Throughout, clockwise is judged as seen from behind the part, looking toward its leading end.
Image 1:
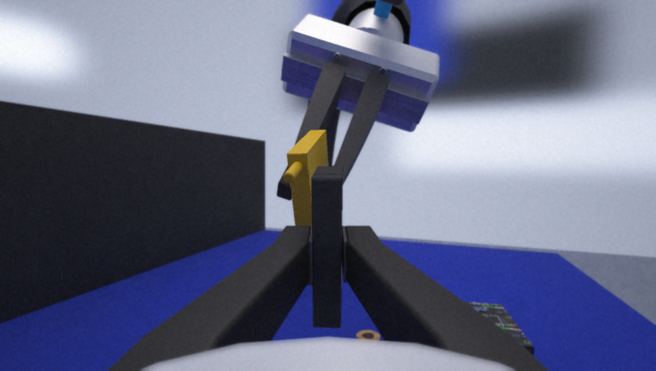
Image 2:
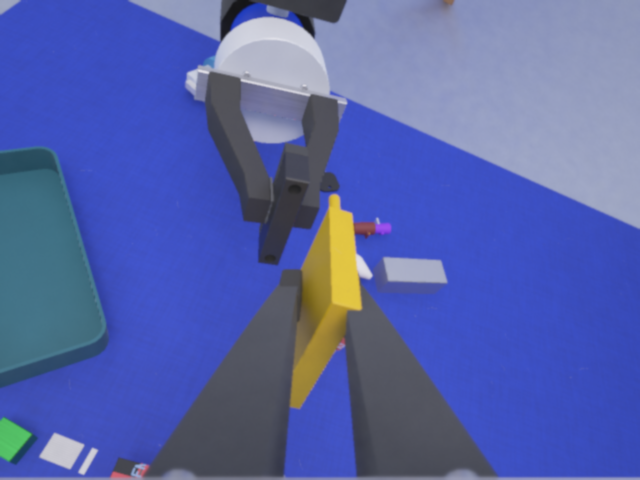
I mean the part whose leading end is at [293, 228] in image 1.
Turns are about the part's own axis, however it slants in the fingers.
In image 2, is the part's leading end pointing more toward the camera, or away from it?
Away
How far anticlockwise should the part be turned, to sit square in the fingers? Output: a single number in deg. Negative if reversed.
+20.2
